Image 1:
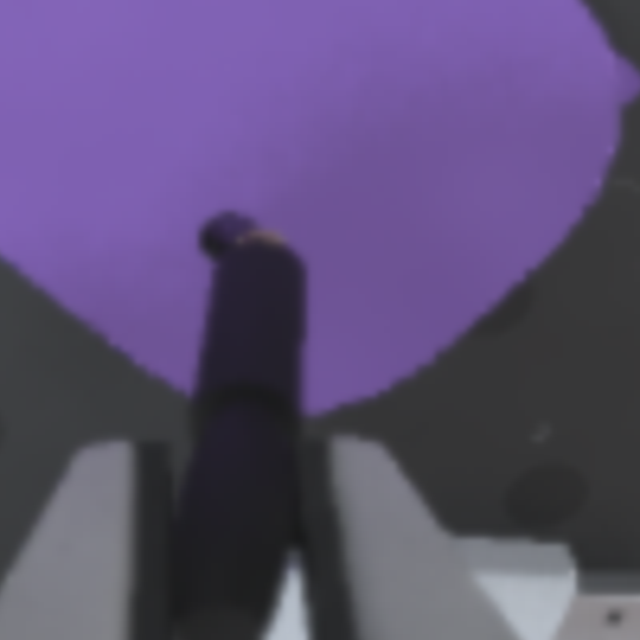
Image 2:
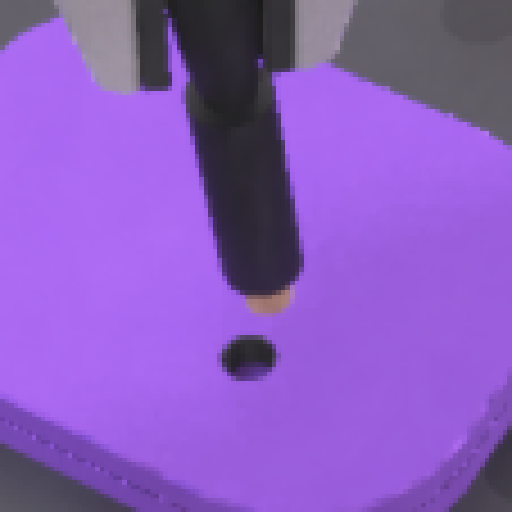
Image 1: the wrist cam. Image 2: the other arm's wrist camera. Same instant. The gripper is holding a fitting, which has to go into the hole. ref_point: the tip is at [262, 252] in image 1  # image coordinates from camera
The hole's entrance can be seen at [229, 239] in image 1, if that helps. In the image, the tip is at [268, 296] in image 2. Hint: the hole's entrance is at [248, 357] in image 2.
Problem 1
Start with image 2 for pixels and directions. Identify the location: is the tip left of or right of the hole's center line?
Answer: Right
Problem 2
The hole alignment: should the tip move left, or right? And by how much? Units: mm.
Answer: Left, 3 mm
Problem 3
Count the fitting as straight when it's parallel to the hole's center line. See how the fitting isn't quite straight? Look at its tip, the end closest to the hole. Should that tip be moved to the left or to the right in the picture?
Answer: Left
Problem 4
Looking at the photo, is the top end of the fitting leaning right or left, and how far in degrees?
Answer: Left, 3°
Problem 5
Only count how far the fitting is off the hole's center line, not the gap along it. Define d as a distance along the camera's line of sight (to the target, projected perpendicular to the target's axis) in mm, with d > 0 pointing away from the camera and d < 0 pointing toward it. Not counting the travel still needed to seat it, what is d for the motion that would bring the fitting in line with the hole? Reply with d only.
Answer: -2
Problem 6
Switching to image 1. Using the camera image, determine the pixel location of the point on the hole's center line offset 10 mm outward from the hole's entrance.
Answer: [228, 291]
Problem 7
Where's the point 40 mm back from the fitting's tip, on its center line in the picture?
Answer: [232, 536]
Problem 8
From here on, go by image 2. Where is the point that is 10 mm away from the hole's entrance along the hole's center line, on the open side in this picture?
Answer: [240, 292]
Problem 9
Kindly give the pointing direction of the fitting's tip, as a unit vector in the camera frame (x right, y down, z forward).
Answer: [0.08, 0.43, 0.90]
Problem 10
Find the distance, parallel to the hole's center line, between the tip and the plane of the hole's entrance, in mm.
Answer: 6 mm
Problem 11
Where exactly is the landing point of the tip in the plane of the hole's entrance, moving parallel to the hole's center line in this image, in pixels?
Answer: [272, 337]
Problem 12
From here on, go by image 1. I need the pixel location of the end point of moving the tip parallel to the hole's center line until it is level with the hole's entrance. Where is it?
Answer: [261, 220]
